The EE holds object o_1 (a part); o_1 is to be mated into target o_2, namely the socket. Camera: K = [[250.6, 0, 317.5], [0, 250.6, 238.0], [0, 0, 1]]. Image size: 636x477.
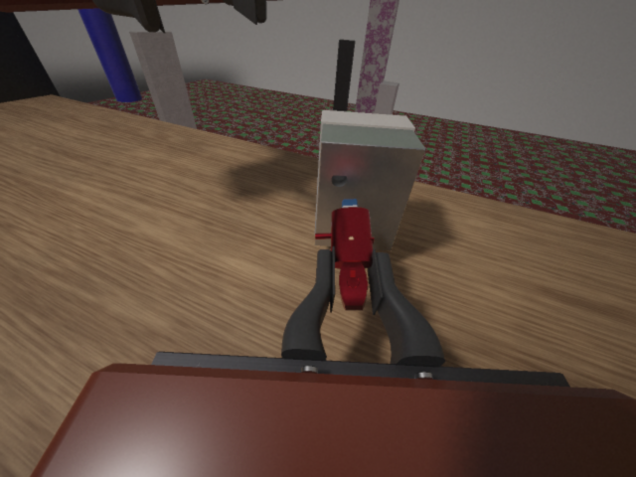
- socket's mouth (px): x=339, y=179
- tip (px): x=349, y=202
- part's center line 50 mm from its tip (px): x=353, y=287
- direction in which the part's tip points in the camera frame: [0.04, -0.81, 0.58]
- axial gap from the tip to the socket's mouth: 12 mm
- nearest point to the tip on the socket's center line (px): x=339, y=190
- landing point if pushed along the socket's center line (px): x=348, y=191
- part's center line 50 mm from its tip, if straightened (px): x=355, y=271
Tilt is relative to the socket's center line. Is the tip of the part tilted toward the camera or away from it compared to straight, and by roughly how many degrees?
Toward the camera, 13°
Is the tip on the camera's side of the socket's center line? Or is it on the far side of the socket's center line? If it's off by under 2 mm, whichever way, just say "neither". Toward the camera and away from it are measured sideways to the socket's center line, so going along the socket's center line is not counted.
far side
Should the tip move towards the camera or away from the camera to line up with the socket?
towards
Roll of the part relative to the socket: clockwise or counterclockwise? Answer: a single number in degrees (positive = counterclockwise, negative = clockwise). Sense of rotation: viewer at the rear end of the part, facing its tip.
+9
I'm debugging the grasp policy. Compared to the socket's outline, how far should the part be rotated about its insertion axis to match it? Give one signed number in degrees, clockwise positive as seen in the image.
9°
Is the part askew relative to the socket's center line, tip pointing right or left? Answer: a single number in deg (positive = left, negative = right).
-1
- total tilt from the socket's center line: 13 deg
